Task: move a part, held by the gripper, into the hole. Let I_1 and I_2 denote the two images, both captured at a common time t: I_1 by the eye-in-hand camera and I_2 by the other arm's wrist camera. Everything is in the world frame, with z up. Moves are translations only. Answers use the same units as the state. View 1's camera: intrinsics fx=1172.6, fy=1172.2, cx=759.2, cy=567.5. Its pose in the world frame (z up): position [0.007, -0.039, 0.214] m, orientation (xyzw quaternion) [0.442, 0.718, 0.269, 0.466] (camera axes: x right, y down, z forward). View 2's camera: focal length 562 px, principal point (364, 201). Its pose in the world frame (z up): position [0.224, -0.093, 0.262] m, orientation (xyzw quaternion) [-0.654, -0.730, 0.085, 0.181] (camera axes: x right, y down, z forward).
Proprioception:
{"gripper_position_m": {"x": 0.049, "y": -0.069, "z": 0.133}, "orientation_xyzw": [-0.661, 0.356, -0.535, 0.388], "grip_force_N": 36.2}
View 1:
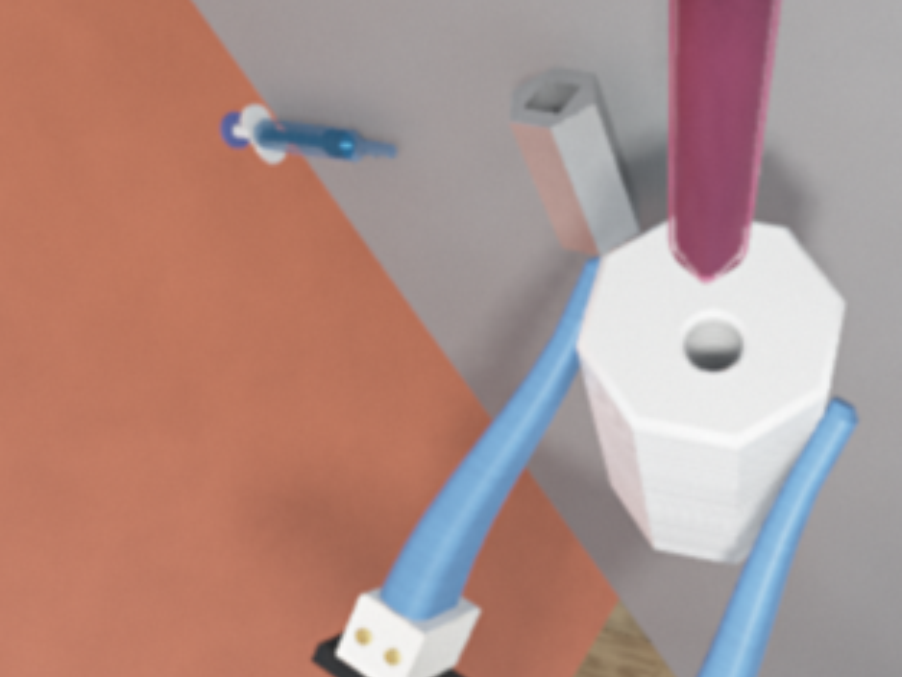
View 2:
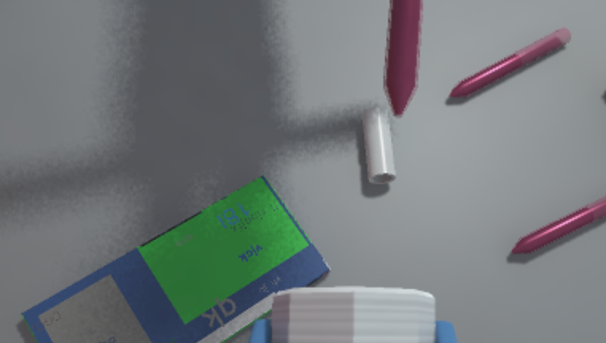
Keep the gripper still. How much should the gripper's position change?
{"x": 0.000, "y": 0.000, "z": 0.000}
